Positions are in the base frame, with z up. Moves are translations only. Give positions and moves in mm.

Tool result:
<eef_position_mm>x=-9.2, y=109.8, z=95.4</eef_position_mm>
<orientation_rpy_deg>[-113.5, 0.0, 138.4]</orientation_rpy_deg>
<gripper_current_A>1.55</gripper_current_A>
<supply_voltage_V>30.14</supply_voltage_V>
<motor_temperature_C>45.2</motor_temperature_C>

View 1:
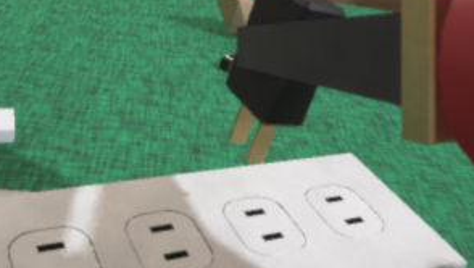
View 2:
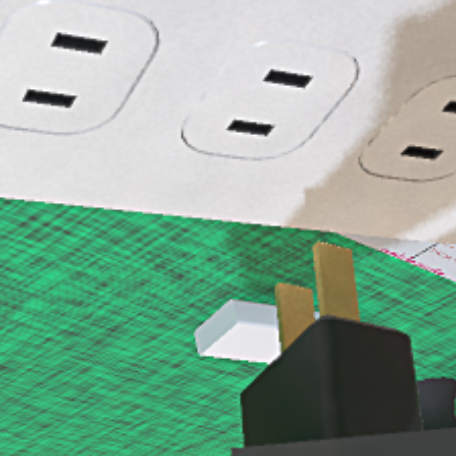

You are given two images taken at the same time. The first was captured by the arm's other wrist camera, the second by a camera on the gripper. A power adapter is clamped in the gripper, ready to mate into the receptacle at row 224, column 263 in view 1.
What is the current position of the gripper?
x=-9.2, y=109.8, z=95.4
